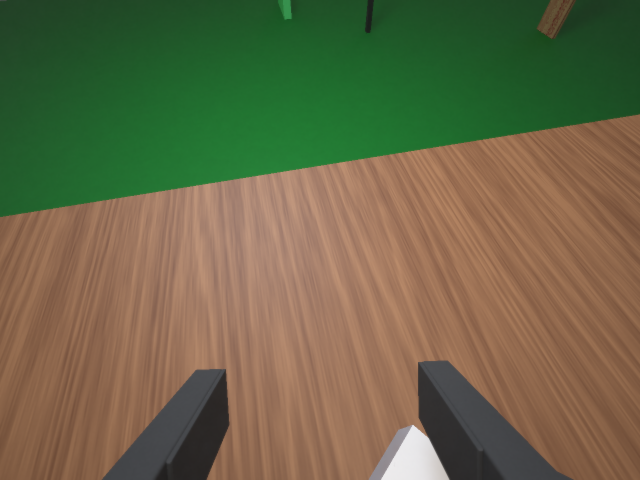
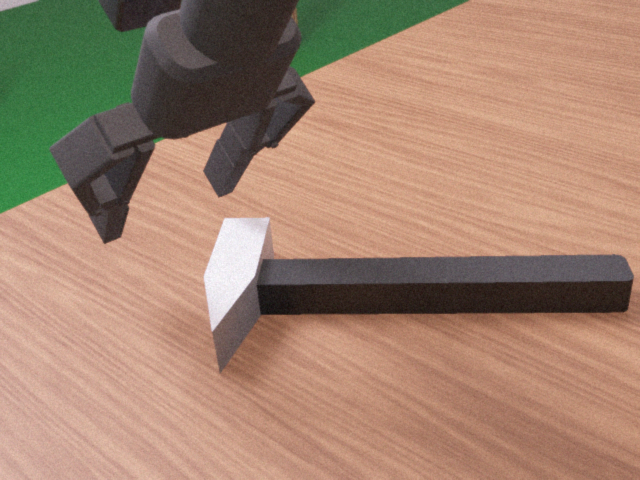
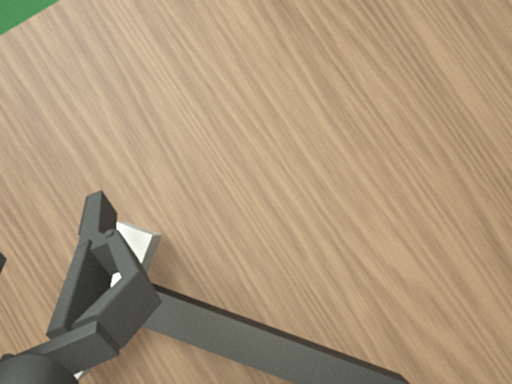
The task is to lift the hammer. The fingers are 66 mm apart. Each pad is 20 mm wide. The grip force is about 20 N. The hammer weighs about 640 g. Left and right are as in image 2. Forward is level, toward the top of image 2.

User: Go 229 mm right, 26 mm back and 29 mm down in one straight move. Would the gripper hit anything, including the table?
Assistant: Yes
